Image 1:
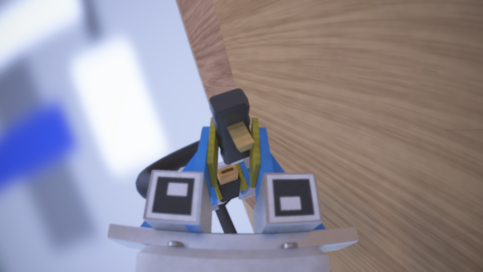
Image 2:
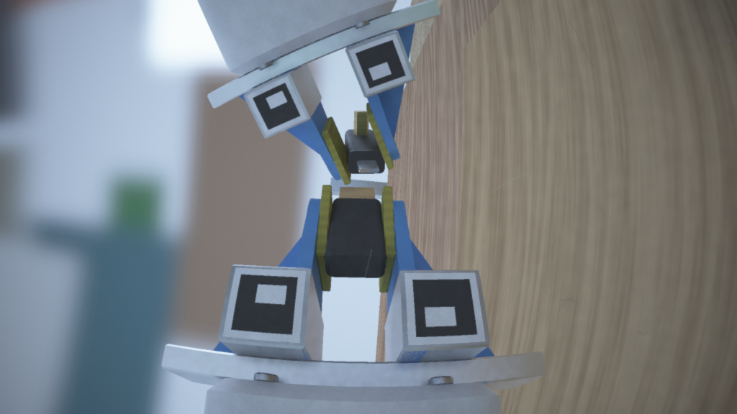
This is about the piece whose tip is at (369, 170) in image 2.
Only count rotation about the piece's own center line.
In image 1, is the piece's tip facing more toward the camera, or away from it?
Away
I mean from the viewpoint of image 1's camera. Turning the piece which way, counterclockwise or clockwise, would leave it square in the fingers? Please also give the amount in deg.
Clockwise, 22 deg
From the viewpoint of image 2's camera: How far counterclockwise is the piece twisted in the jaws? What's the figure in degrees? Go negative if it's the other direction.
-22
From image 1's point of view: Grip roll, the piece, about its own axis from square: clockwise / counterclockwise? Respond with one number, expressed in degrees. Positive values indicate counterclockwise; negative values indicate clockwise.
22
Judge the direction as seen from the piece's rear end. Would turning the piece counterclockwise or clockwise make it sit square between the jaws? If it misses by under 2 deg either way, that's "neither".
Clockwise
